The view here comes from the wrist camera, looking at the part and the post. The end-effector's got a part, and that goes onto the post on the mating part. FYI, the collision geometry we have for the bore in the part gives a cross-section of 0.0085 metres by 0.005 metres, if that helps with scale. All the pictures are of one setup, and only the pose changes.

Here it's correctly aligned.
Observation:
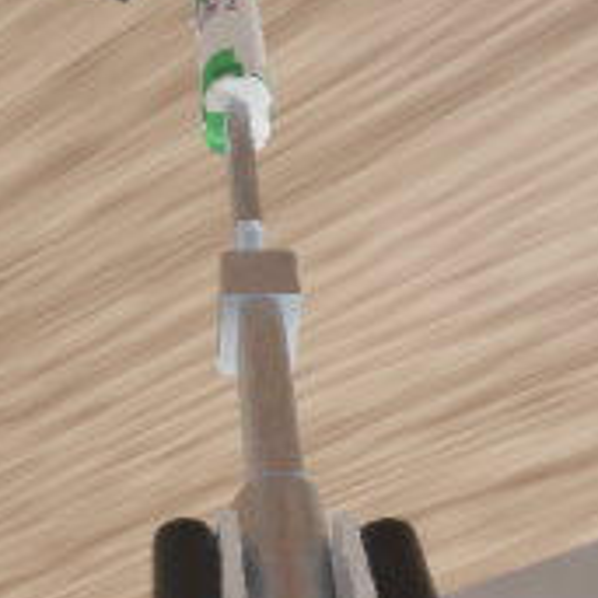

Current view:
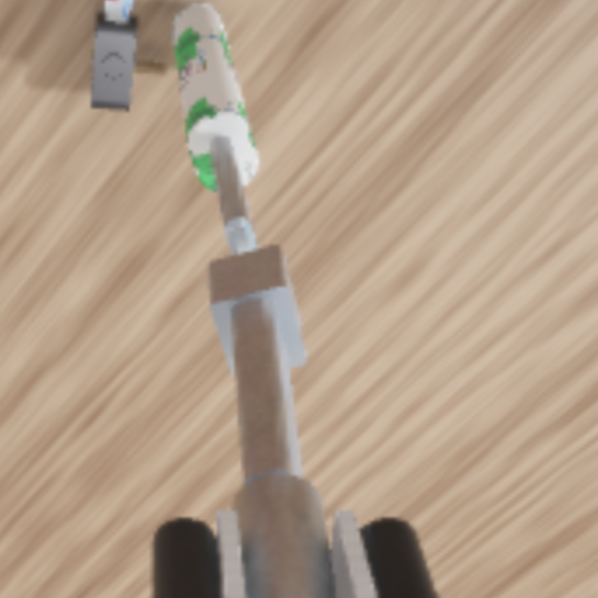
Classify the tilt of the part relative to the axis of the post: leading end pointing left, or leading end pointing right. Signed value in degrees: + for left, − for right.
-4
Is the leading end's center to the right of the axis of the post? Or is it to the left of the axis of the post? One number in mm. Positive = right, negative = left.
0
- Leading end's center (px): x=254, y=291

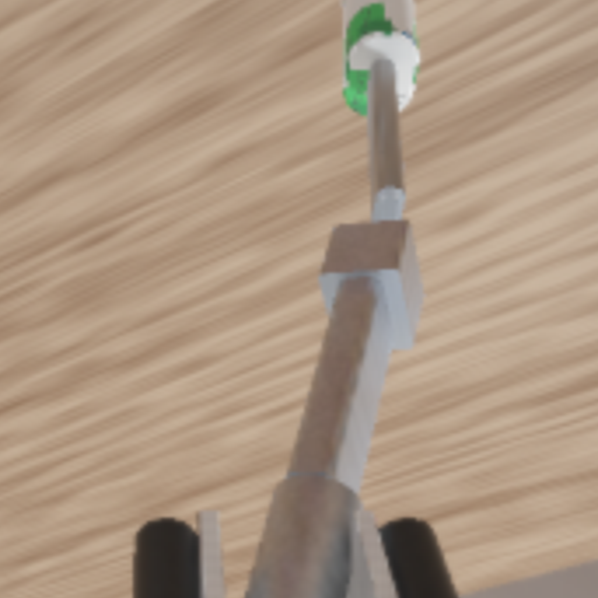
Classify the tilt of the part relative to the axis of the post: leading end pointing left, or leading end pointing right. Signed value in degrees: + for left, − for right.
-11
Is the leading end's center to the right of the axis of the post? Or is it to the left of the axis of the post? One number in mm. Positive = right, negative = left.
-2
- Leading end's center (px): x=379, y=261

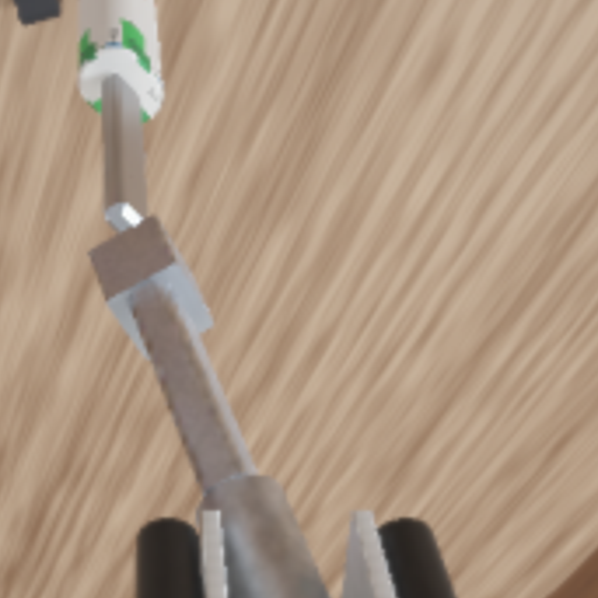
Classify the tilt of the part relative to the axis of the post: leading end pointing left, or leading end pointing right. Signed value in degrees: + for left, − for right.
13
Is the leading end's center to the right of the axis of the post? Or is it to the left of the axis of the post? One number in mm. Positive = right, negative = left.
2
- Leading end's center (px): x=141, y=263

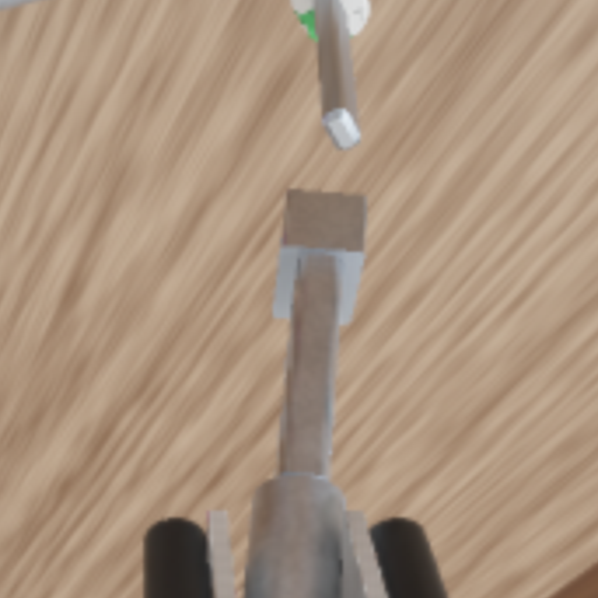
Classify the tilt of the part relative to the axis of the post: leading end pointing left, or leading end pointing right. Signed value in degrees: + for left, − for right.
-6
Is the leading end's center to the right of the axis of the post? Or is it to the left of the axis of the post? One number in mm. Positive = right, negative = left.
-4
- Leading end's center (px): x=321, y=229

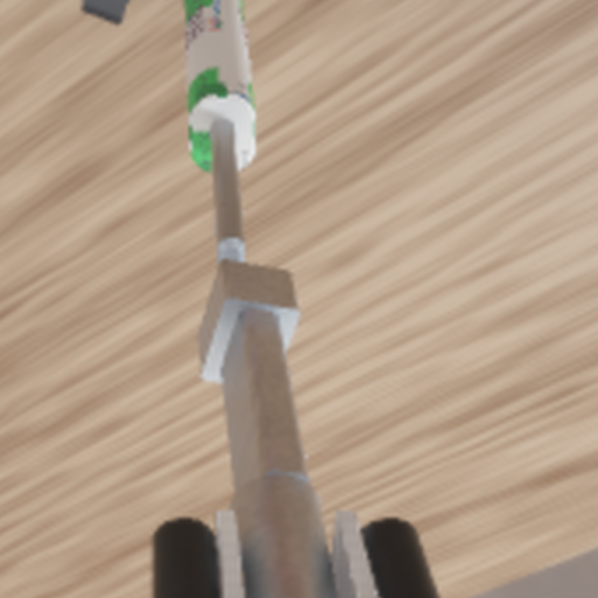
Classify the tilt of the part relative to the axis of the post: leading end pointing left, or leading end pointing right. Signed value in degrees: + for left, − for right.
2
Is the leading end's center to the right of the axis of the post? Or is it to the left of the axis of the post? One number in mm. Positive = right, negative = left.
1
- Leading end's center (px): x=243, y=304

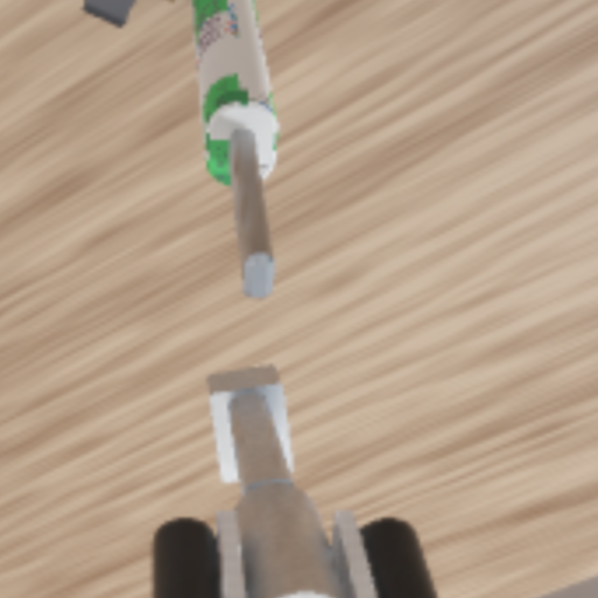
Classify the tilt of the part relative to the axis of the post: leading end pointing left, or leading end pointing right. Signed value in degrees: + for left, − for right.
3
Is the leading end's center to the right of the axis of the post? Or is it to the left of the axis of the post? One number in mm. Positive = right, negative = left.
-4
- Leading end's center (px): x=246, y=411

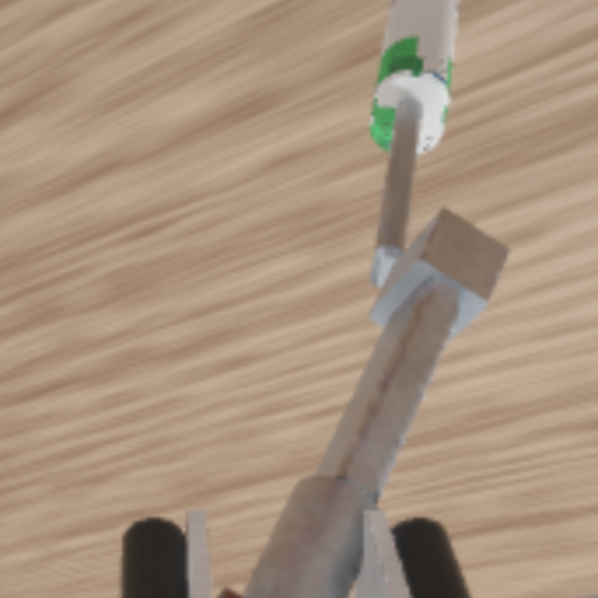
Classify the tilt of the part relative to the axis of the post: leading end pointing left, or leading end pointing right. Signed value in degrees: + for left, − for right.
-14
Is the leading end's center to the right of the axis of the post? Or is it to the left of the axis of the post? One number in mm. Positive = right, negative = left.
9
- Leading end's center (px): x=449, y=257
